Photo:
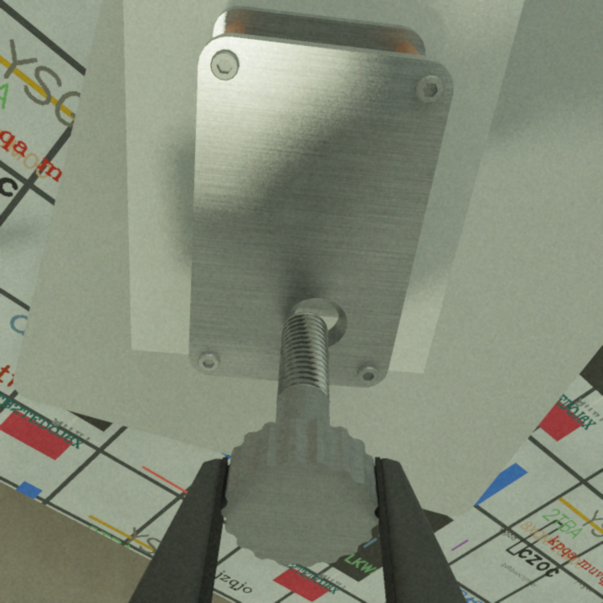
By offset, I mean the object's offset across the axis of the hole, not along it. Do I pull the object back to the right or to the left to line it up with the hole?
right

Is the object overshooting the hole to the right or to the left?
left

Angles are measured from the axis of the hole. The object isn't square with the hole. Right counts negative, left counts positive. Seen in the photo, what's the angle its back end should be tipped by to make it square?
-2°
